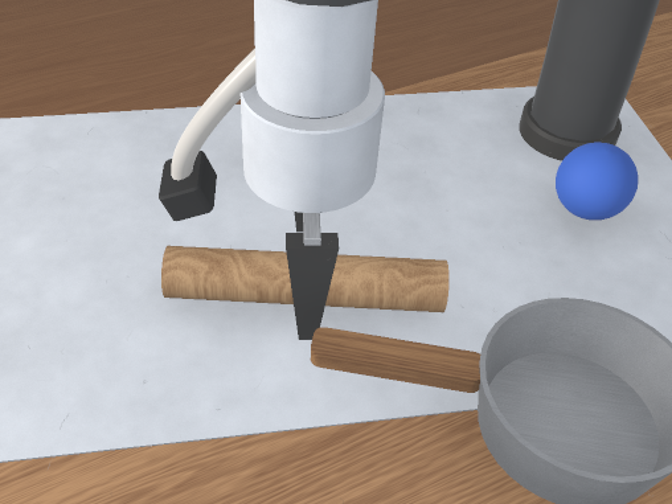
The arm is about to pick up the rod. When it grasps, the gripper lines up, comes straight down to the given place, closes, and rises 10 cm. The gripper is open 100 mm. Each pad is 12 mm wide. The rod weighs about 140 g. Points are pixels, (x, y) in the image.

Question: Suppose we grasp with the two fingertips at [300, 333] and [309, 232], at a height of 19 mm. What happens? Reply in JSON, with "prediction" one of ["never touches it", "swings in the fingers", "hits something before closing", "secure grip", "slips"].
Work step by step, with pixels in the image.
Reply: Way in: clear.
The fingers overlap it by 20 mm from their tips.
Width at the pads: 37 mm
Once gripped, the pads press on it head-on.
Weight: about 140 g
Center of mass: [305, 278], 0 mm horizontally from the middle of where it's gripped
The pads can hold that.
Answer: {"prediction": "secure grip"}
